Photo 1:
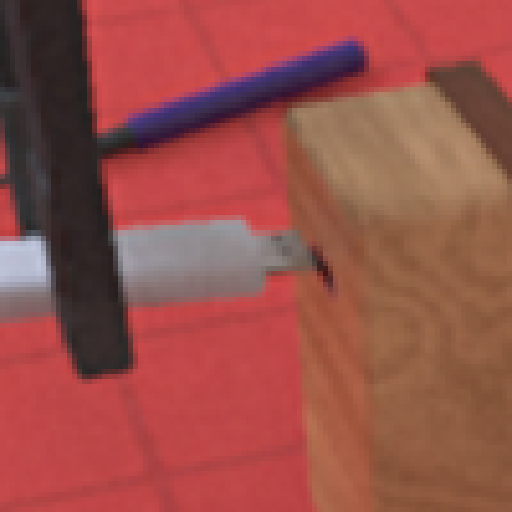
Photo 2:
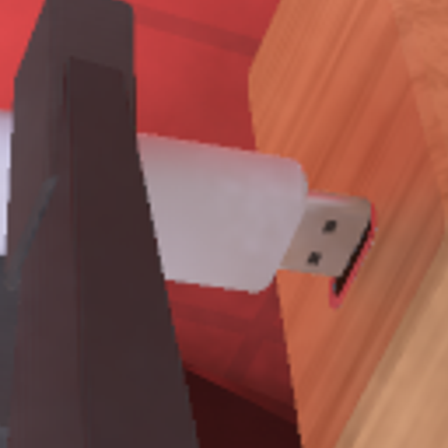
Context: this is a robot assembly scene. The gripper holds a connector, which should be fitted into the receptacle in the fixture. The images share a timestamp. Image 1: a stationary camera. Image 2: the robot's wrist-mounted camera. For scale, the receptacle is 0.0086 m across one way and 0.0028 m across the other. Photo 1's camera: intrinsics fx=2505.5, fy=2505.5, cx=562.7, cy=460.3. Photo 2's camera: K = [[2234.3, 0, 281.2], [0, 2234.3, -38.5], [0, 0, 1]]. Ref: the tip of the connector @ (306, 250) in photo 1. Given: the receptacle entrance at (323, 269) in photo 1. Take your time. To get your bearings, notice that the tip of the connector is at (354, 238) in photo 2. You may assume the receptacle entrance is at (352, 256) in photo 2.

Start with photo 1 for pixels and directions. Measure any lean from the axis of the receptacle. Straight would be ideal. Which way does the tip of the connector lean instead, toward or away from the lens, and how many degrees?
Away from the lens, 4°

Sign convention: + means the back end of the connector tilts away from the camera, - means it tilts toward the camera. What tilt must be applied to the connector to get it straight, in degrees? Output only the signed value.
+4

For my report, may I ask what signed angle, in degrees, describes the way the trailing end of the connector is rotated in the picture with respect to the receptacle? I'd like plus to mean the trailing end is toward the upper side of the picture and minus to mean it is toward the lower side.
+5°

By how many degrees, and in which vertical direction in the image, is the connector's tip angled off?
5° down

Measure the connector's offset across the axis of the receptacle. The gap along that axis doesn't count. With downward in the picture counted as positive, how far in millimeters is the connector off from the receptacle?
-2.7 mm

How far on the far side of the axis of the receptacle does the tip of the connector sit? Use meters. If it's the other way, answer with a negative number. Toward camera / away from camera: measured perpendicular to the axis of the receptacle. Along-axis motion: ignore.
0.0018

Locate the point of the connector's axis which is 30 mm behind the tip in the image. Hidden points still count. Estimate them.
(66, 275)

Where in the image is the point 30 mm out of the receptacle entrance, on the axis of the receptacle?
(85, 318)

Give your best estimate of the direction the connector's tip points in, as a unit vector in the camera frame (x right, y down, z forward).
[0.92, -0.13, 0.36]

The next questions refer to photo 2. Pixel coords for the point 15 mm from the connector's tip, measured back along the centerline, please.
(192, 213)

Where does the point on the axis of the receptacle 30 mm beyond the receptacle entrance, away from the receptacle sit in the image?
(21, 179)

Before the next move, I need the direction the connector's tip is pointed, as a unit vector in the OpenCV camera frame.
[0.91, 0.19, 0.37]

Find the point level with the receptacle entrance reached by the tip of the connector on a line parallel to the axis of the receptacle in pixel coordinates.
(367, 241)

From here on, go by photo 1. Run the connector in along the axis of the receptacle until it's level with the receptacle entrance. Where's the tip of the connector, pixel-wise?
(315, 248)
